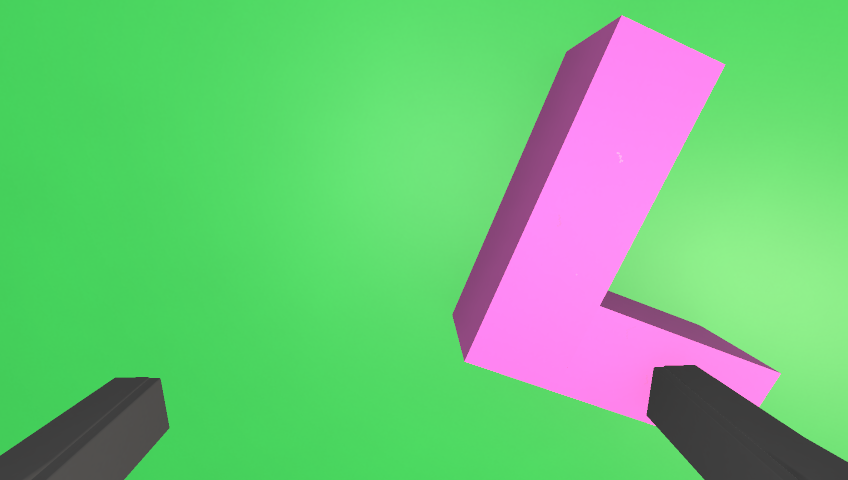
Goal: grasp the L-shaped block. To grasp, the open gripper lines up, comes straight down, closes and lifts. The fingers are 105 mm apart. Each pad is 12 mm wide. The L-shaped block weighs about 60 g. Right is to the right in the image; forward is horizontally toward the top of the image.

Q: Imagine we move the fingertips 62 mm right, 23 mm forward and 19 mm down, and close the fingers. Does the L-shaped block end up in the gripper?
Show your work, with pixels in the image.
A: Open fingertips: [448, 270] and [843, 265]
Their height above the table: 7 mm
Way in: clear.
The fingers overlap it by 17 mm from their tips.
Width at the pads: 34 mm
Once gripped, the pads press on it about 10° from head-on.
Weight: about 60 g
Center of mass: [592, 272], 12 mm horizontally from the middle of where it's gripped
The pads can hold that.
Answer: Yes
